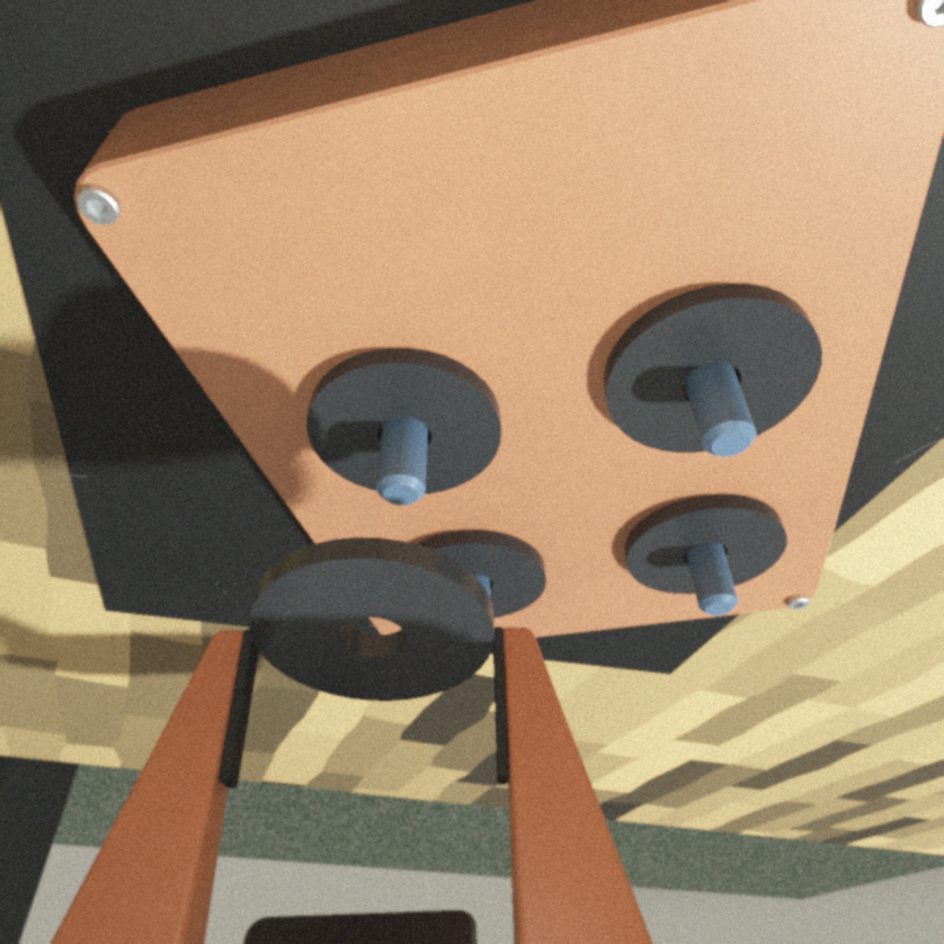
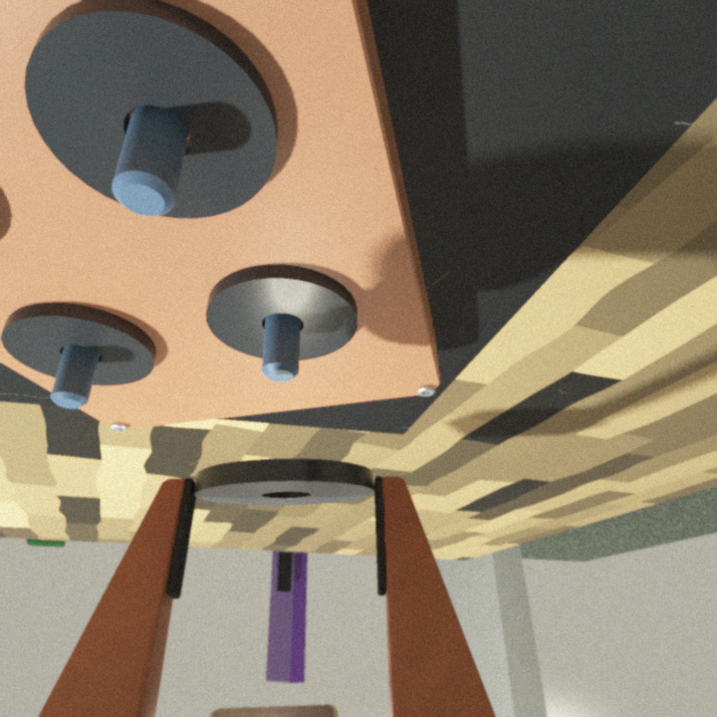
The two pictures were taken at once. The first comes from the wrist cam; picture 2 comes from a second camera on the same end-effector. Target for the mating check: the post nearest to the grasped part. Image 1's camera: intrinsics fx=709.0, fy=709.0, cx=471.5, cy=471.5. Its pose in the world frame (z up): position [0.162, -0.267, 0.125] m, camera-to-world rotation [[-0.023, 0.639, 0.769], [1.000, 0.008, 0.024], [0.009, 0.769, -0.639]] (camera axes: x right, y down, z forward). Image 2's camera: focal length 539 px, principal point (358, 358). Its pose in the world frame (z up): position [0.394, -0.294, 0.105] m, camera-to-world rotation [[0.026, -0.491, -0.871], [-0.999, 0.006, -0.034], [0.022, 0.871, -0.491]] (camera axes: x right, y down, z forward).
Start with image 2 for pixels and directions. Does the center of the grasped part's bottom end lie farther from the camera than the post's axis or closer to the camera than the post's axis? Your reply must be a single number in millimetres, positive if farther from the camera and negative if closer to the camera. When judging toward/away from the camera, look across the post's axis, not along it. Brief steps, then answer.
Image 2: leading end at (286, 475), post at (280, 376)
Image 1: leading end at (375, 615), post at (400, 495)
Let g be the gap along the axis, d the offset away from image 2's camera, and s the offset to the right in image 2
s ≈ 2.8 mm
In image 2 it looks 22.9 mm out along the axis: 0.89 g + 0.46 d - 0.01 s = 22.9
In image 1 it looks 20.9 mm out along the axis: 0.79 g - 0.61 d - 0.01 s = 20.9
Solving: g = 26.1 mm, d = -0.6 mm
Final answer: -0.6

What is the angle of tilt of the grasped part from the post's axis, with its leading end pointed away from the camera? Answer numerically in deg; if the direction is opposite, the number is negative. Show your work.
If it were straight, the grasped part would be seen about 73° from end-on
It's seen about 81° from end-on
Its rear end leans 81 - 73 = 8° farther from the camera, so its leading end points closer to the camera
Final answer: -8
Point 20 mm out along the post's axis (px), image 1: (394, 584)
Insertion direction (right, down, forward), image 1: [-0.01, -0.77, 0.64]
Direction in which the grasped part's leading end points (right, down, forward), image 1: [0.00, -0.67, 0.74]
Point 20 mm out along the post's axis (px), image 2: (275, 450)
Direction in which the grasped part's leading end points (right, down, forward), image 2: [-0.03, -0.93, 0.37]
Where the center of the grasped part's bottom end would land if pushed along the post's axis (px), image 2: (291, 375)
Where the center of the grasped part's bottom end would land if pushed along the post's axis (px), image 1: (386, 495)
